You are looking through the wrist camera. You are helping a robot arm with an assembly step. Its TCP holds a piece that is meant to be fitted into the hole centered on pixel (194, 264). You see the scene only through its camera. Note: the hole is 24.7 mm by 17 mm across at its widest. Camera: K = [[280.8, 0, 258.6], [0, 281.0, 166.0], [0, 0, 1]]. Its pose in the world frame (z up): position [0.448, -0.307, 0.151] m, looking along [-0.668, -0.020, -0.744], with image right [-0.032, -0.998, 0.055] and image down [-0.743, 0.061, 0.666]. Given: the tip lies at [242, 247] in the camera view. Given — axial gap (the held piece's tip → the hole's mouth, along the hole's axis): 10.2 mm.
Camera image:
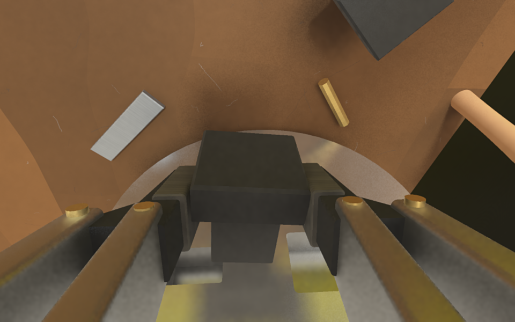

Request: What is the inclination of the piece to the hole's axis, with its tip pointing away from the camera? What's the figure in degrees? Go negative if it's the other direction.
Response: -6

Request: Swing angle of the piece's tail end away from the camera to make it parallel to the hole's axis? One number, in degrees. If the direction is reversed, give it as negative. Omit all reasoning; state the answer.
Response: -6

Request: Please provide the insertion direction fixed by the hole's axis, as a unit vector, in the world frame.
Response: [-1.00, 0.04, 0.00]

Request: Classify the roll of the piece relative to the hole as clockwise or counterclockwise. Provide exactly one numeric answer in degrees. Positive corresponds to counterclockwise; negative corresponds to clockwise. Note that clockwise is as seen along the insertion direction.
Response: -1

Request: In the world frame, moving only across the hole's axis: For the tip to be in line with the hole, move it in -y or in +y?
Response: +y

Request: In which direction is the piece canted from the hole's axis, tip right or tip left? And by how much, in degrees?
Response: left, 7°

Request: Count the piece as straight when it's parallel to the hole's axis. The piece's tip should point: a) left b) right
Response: b

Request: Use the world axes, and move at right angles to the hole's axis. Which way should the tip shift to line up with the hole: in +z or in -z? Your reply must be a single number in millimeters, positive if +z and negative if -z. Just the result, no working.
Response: 1.2

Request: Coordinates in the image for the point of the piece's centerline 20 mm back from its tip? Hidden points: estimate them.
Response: [245, 212]

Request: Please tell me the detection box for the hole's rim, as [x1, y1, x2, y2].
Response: [161, 246, 223, 285]

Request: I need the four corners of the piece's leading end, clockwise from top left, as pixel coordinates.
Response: [216, 232], [267, 234], [270, 262], [213, 261]

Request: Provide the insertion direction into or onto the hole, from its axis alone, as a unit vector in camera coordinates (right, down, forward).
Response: [-0.01, 0.75, 0.67]

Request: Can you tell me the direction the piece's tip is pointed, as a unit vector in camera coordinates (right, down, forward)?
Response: [-0.10, 0.82, 0.56]

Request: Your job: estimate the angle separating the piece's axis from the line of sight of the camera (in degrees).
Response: 39°
